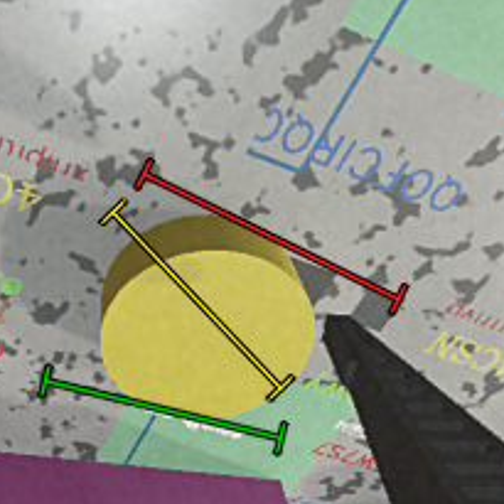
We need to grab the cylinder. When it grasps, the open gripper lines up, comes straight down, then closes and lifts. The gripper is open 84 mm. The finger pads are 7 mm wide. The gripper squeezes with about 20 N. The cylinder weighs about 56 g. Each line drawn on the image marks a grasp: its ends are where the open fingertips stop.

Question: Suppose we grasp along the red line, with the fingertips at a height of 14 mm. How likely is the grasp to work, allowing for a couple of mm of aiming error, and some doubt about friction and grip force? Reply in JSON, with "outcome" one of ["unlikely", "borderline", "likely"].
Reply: {"outcome": "unlikely"}
